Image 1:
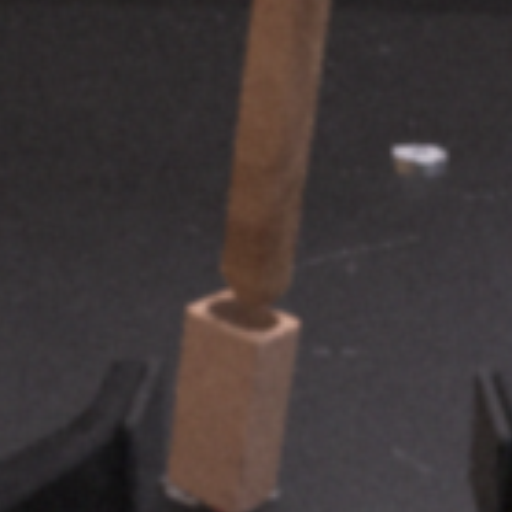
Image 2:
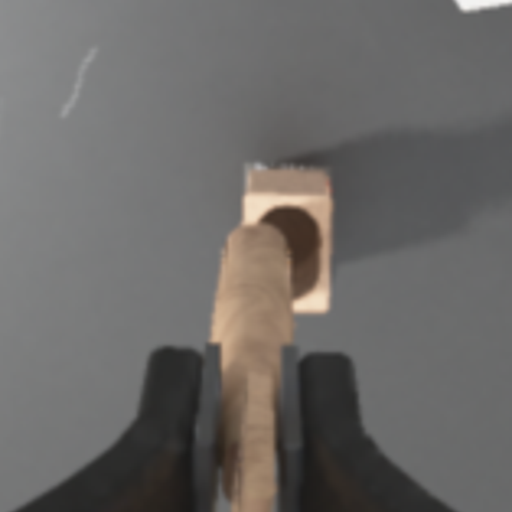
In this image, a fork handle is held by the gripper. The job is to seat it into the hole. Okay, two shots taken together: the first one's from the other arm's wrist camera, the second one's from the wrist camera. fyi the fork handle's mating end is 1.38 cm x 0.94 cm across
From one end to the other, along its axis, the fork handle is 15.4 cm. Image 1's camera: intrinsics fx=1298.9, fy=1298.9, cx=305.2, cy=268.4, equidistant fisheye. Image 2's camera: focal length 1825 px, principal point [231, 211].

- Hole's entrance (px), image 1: [243, 314]
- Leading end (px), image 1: [252, 296]
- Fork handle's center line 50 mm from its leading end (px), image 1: [286, 35]
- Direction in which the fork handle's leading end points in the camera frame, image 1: [-0.13, 0.91, 0.40]
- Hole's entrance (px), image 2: [286, 253]
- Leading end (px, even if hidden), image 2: [254, 265]
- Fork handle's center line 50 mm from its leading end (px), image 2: [252, 327]
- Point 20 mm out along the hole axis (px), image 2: [286, 274]
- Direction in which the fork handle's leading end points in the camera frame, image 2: [0.02, -0.12, 0.99]
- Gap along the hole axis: 1.7 mm
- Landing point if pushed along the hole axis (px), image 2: [254, 263]
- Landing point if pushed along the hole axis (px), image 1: [251, 304]

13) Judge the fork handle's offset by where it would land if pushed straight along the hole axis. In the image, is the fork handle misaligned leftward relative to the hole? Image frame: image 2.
Yes

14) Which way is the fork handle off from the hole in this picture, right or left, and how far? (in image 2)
Left, 4.7 mm

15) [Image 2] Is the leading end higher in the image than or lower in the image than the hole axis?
Lower

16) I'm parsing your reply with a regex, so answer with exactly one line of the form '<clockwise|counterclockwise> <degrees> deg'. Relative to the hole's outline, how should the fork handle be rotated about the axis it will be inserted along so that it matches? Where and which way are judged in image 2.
counterclockwise 5 deg

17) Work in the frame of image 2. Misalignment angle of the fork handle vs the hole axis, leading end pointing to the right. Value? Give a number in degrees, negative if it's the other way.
-1

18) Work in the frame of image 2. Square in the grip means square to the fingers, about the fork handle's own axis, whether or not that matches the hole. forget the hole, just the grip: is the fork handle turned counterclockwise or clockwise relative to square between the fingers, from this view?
clockwise

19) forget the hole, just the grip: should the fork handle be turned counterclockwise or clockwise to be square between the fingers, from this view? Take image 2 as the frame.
counterclockwise

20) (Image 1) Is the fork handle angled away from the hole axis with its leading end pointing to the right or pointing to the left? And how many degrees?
0°
